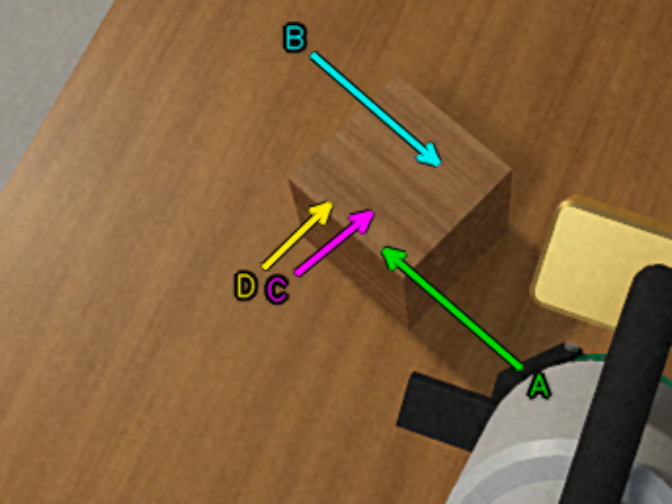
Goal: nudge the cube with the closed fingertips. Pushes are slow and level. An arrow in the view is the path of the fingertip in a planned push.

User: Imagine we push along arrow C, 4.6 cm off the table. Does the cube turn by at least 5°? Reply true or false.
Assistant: false
